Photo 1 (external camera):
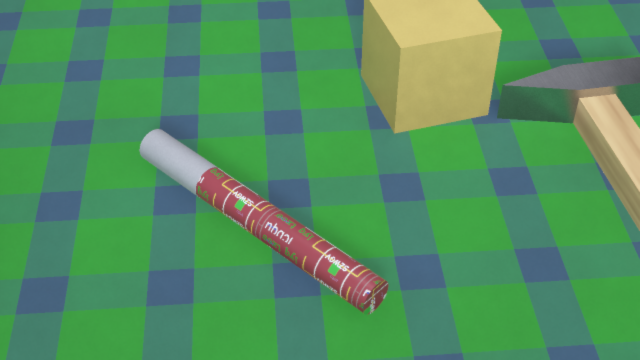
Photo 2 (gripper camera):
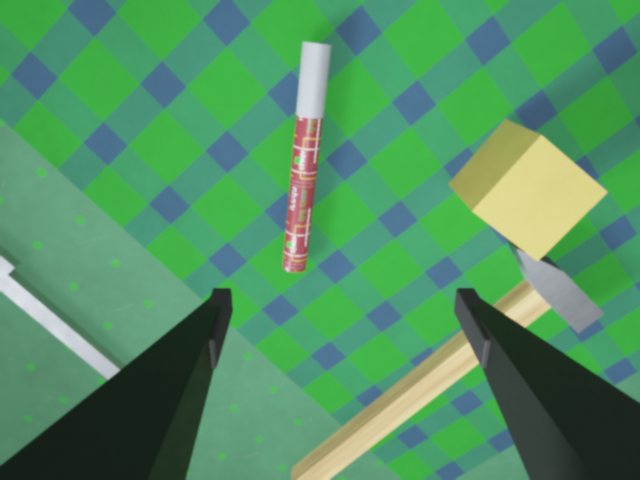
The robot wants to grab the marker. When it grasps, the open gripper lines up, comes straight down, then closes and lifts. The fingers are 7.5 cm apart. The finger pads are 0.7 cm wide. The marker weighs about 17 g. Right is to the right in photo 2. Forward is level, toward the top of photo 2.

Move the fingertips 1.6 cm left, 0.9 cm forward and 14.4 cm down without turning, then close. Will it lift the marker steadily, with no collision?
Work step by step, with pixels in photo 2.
Open fingertips: [241, 165] and [366, 165]
Their height above the table: 1.4 cm
Way in: clear.
The fingers overlap it by 0.2 cm from their tips.
They meet a corner or a slope.
That's too steep for friction to hold.
Answer: No.

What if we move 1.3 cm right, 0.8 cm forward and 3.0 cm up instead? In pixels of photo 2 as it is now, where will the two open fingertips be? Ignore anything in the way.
[262, 330] and [534, 330]

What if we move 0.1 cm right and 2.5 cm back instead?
[240, 361] and [450, 360]

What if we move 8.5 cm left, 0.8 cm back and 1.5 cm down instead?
[9, 299] and [213, 299]

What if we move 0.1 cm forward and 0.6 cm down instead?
[234, 288] and [450, 288]

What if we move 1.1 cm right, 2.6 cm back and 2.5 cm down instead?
[272, 323] and [457, 323]

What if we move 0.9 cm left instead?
[205, 300] and [428, 300]

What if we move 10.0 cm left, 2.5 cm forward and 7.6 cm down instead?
[35, 168] and [199, 169]
